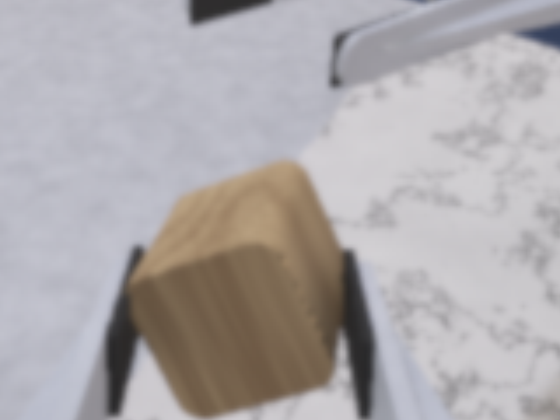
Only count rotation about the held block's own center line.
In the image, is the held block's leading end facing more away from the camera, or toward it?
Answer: away
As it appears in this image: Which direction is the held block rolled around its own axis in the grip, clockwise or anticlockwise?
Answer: anticlockwise
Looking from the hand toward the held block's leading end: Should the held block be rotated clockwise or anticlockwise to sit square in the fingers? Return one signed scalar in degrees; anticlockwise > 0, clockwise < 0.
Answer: -25.4
